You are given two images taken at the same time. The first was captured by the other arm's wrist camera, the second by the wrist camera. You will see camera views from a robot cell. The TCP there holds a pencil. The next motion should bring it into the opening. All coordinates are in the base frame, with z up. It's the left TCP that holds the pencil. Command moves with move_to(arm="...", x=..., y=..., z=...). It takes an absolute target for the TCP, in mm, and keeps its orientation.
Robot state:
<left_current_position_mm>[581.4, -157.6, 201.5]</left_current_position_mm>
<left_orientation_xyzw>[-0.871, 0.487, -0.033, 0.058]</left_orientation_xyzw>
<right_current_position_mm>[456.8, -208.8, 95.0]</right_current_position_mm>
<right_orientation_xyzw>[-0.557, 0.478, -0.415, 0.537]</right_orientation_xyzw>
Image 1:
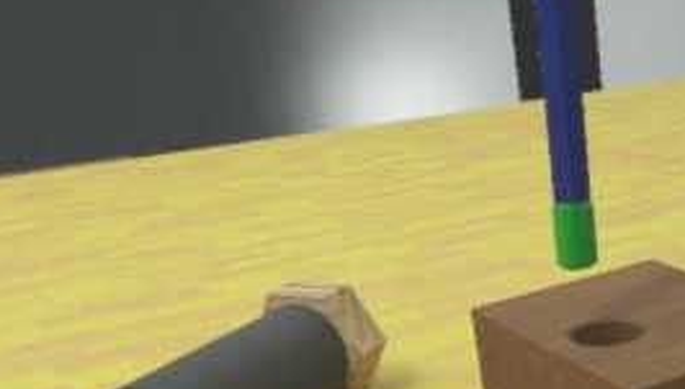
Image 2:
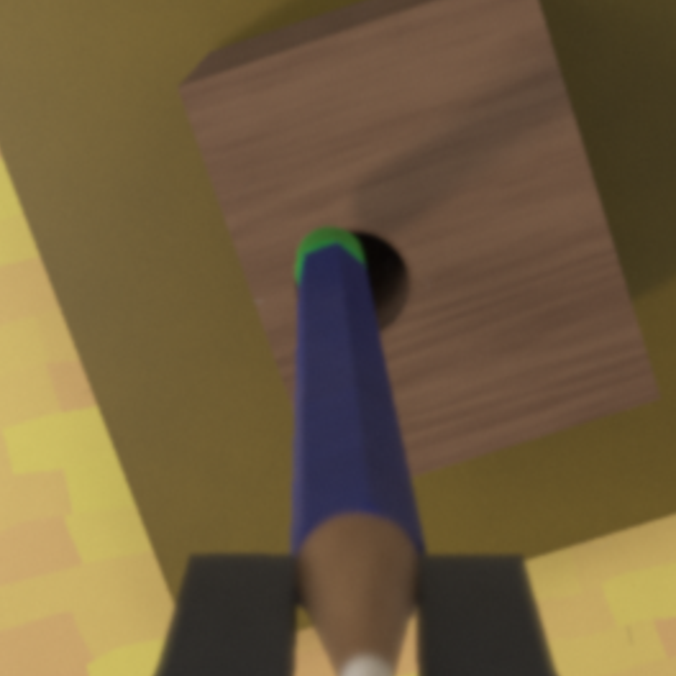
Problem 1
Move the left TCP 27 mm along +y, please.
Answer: move_to(arm="left", x=581.4, y=-130.6, z=201.5)
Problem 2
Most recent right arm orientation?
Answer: [-0.557, 0.478, -0.415, 0.537]
